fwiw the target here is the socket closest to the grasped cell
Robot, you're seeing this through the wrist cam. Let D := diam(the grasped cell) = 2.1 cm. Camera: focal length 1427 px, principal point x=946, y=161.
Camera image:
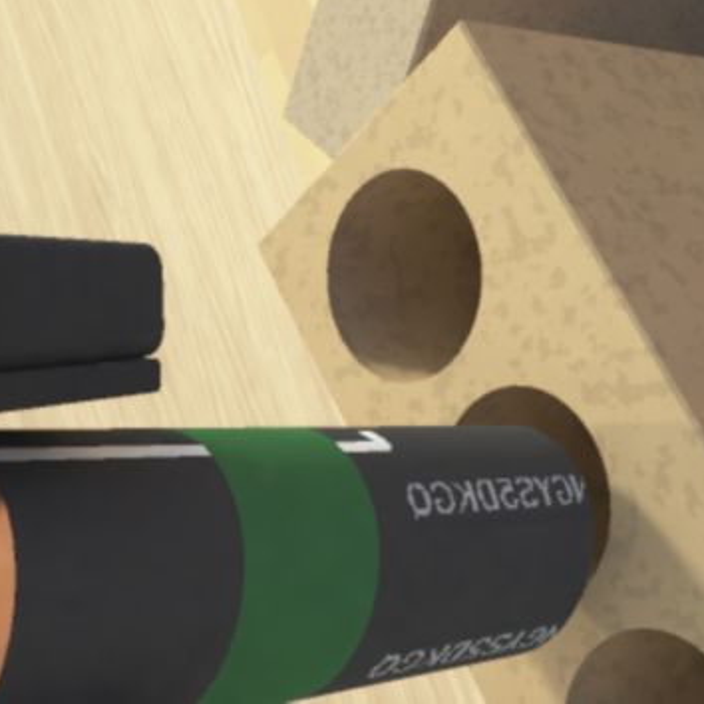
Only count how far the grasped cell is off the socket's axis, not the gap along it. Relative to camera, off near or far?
Near
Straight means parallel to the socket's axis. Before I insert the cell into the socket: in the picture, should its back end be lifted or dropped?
Dropped
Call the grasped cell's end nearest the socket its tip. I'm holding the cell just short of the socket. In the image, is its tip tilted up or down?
Down
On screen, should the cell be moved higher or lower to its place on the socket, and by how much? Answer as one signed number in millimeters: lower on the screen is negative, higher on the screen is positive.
+3.3 mm
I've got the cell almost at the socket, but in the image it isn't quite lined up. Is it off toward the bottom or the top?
bottom
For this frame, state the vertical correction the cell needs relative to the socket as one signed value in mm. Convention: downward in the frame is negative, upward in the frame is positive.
+3.3 mm
